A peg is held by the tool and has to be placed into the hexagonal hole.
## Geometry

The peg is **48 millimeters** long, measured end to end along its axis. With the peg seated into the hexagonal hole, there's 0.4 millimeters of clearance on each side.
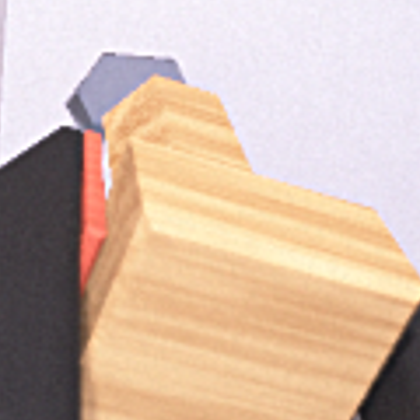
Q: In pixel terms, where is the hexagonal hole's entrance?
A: (132, 113)

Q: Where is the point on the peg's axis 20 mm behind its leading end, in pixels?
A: (186, 209)

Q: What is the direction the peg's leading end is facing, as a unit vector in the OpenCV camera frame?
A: [-0.03, -0.39, 0.92]

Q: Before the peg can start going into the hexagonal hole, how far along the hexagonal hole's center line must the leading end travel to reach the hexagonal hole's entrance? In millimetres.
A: 6.6 mm

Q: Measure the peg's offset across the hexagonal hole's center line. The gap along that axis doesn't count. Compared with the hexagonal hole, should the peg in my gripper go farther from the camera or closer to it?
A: It should go closer to the camera.

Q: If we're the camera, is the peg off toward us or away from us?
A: away from us

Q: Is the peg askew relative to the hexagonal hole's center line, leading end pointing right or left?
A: left

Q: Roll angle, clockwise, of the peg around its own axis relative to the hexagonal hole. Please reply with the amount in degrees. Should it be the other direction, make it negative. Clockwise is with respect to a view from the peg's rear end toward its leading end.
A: +13.3

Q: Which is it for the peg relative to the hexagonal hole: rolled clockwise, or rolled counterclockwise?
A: clockwise

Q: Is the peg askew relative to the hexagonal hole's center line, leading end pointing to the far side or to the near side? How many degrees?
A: near side, 0.6 degrees

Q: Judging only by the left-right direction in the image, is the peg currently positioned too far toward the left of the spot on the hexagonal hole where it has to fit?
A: No
